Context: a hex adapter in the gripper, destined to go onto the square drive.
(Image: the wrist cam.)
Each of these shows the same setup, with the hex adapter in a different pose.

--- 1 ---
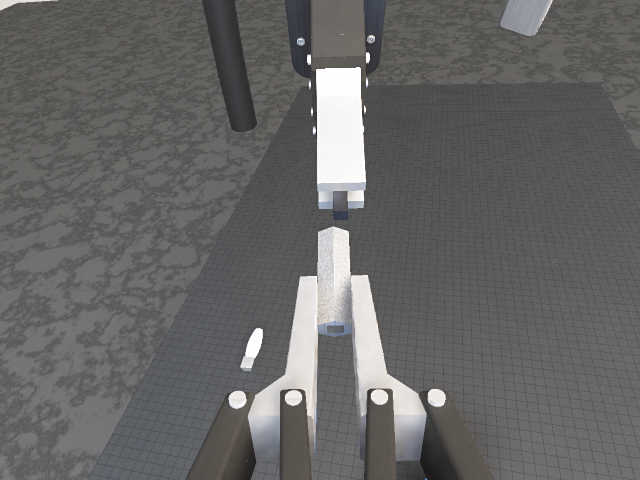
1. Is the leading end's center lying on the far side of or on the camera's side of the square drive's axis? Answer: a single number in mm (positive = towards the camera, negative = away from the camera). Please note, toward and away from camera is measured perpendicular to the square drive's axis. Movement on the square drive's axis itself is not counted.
-2
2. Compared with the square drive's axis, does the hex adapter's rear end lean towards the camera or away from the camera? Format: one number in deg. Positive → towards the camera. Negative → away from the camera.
0
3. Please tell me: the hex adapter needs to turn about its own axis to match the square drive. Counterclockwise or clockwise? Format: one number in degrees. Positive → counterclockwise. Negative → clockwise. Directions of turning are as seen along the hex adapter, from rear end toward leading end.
0
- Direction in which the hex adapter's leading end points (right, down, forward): [0.01, -0.82, 0.57]

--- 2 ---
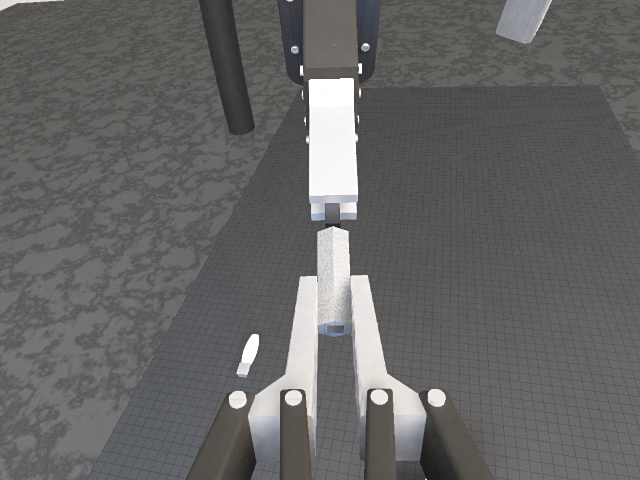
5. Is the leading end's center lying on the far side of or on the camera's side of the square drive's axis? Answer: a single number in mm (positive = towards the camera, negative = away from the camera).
0
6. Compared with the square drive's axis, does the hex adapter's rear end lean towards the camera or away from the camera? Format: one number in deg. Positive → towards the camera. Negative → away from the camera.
0
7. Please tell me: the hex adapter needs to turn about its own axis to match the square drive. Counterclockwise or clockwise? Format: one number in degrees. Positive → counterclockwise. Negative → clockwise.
0
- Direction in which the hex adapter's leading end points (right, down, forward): [0.00, -0.83, 0.56]

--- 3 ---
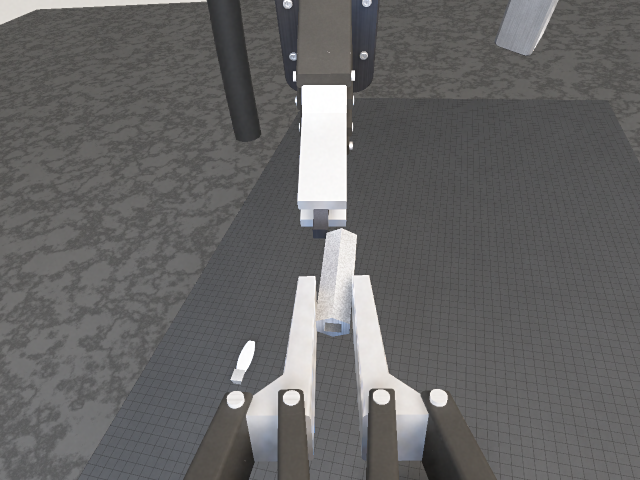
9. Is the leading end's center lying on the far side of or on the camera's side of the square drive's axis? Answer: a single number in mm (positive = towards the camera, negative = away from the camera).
-2
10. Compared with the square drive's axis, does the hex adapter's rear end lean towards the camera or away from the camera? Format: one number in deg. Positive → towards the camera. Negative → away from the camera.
3
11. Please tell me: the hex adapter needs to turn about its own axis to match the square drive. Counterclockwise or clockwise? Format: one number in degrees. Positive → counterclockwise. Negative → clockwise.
0
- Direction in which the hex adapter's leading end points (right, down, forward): [0.11, -0.78, 0.61]

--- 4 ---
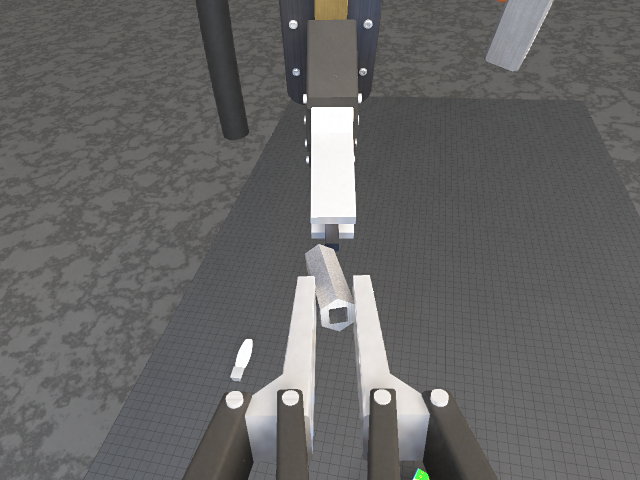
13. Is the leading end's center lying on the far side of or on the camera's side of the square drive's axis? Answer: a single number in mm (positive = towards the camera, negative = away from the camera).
4
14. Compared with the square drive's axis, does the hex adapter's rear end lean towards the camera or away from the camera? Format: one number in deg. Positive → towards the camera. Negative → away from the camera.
28
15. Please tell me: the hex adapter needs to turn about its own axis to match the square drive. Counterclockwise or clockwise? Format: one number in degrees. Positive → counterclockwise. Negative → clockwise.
-2
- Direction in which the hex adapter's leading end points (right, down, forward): [-0.15, -0.46, 0.87]

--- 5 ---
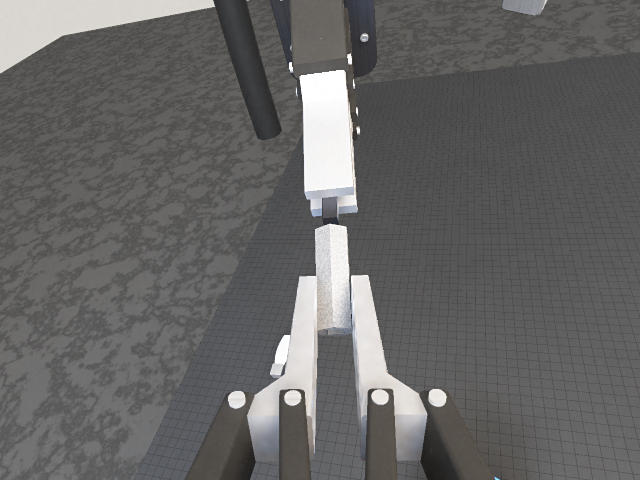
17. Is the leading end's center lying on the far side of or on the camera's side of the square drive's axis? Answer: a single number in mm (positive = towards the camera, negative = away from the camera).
1
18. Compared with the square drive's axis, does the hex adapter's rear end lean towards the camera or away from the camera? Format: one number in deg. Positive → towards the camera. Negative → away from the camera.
-9
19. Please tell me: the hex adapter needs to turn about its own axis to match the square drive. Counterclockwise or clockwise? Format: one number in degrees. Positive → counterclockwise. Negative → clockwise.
2
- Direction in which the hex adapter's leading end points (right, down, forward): [-0.02, -0.90, 0.43]

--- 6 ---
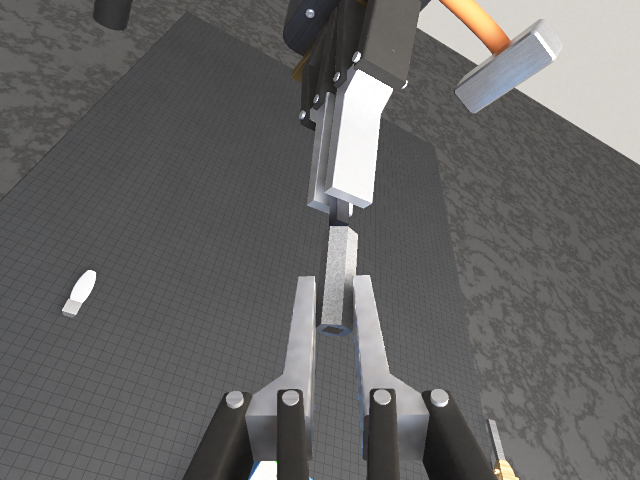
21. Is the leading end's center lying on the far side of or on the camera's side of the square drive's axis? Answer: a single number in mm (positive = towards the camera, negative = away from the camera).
1
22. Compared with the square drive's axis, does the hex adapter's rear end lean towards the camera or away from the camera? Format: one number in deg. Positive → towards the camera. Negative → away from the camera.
0
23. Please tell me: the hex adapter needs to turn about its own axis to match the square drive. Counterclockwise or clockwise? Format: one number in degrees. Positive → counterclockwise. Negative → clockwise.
-9
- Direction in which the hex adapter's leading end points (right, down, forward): [0.09, -0.86, 0.50]

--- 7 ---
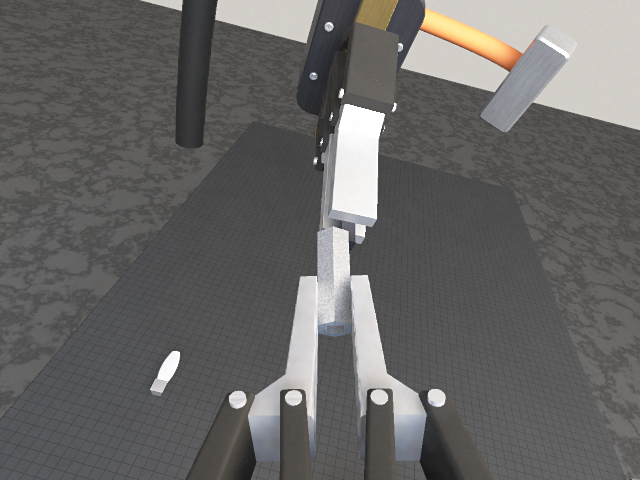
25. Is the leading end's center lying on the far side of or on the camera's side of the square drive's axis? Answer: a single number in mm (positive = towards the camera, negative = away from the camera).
7
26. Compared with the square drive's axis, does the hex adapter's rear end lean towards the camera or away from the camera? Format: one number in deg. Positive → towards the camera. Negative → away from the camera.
-6
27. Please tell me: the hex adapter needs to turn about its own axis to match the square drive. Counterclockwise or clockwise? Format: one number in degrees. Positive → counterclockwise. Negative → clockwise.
-17
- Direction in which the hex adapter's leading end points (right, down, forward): [0.00, -0.83, 0.56]

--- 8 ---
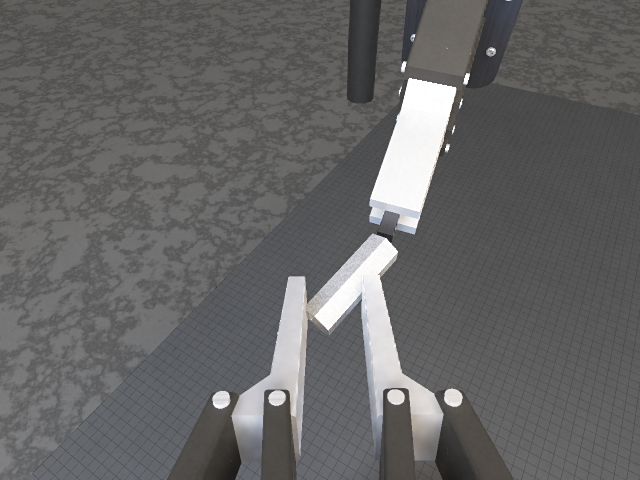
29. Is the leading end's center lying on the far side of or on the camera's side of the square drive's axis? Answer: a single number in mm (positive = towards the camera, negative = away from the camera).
0
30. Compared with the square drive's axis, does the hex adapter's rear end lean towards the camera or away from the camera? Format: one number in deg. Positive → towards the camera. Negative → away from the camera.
-6
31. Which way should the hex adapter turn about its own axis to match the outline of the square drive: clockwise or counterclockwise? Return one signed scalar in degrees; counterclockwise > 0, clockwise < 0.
2
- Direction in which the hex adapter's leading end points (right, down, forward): [0.67, -0.68, 0.31]
